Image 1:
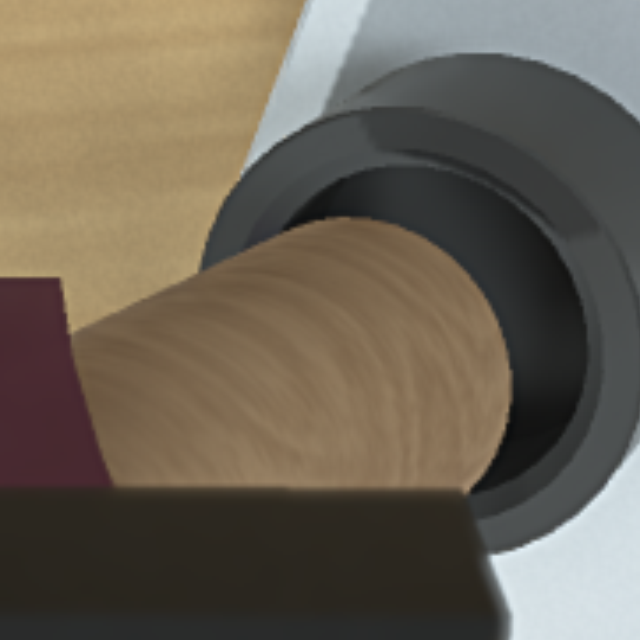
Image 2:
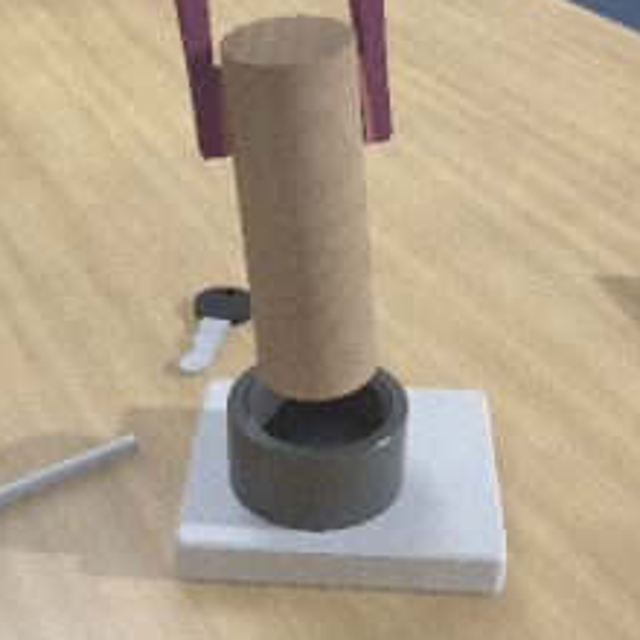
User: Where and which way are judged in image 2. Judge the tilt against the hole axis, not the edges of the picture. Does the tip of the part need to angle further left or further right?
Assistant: Further left
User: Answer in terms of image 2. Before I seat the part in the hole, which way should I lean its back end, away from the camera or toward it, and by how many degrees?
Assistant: Away from the camera, by 1.5 degrees.
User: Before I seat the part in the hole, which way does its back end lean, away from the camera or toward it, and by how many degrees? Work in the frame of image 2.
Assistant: Toward the camera, by 1.5 degrees.
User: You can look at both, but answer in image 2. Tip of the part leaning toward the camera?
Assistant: No
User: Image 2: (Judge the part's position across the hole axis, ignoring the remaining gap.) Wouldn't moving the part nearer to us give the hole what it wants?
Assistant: No
